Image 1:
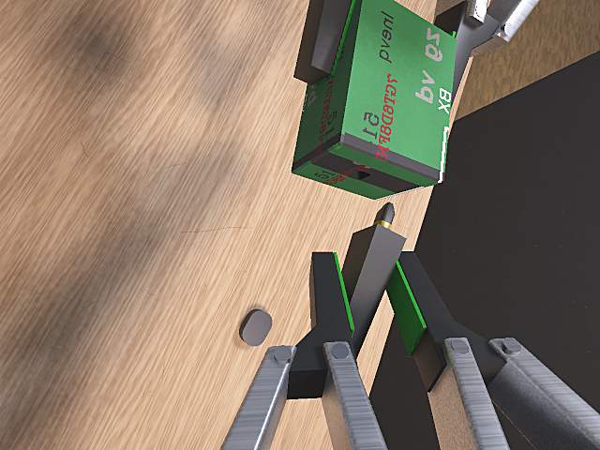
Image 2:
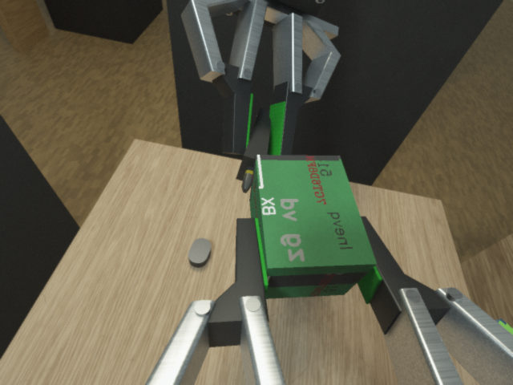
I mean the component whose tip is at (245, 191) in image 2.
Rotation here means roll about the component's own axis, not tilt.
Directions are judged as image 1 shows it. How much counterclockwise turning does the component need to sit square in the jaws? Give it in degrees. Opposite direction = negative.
12
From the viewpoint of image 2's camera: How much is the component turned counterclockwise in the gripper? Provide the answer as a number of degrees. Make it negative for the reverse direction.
12
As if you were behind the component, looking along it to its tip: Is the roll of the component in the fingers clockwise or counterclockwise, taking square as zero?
clockwise
